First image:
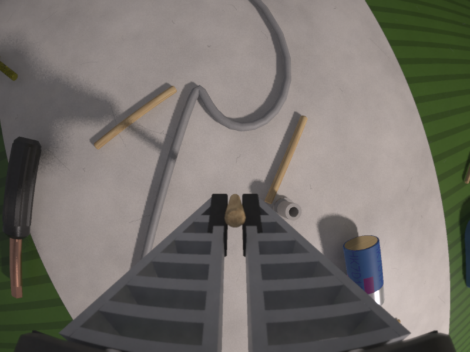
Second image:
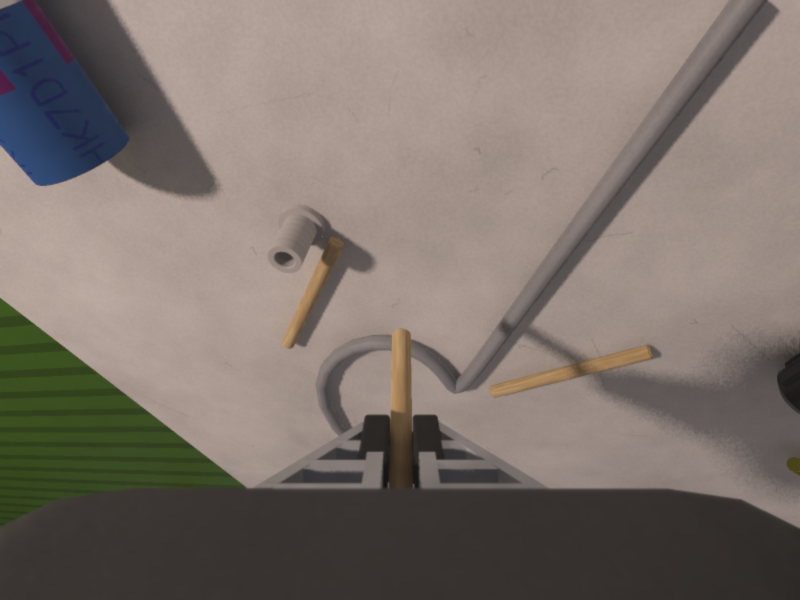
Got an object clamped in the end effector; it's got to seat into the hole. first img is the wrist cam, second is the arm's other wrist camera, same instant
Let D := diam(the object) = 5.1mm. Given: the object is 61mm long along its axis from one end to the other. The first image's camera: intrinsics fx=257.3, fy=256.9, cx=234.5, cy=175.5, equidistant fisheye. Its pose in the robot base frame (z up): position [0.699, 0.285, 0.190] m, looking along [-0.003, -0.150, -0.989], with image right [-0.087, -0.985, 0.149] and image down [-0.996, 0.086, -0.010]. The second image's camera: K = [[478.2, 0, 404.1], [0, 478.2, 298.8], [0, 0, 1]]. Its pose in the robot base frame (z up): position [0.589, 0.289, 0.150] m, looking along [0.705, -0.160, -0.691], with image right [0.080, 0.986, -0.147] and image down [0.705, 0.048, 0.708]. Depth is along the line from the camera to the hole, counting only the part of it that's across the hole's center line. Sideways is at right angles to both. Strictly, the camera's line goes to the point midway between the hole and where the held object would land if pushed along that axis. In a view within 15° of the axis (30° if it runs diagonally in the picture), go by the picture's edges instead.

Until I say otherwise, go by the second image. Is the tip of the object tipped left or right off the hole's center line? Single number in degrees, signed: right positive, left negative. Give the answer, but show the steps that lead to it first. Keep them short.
Tip at [401, 332]
30 mm back along its center line: [401, 433]
If it were straight, that would be at [381, 432]
The difference has a component of 18.4 px right
At about 4.31 px/mm, that's 18.4 / 4.31 = 4.3 mm
Its back end leans asin(4.3 / 30) = 8° that way, so its tip points left
=> -8
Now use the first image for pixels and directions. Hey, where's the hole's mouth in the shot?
[293, 211]
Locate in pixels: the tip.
[235, 199]
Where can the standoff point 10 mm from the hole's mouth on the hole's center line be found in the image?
[300, 214]
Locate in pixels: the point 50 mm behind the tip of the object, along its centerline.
[235, 212]
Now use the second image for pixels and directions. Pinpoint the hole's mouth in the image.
[284, 260]
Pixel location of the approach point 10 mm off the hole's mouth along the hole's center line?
[272, 284]
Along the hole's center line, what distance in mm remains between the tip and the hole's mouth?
14.1 mm
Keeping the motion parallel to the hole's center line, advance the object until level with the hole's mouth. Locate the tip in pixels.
[408, 296]
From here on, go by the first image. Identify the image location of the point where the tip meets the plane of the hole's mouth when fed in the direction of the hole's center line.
[231, 196]
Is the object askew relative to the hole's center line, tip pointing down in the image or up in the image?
up
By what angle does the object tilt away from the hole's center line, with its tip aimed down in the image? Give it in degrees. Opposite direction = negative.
-3
